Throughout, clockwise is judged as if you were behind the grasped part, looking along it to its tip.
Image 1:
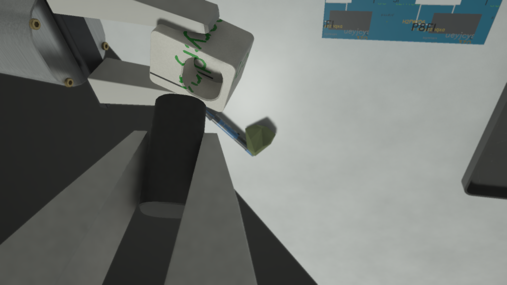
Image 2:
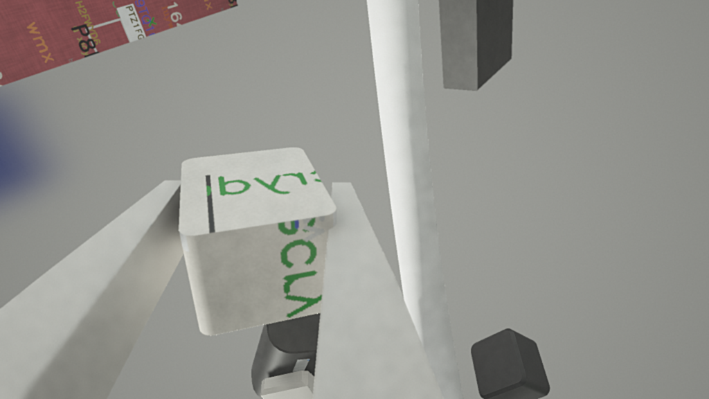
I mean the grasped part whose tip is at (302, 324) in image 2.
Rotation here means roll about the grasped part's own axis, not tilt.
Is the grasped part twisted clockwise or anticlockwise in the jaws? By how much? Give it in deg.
clockwise, 10 degrees
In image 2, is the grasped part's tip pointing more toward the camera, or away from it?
toward
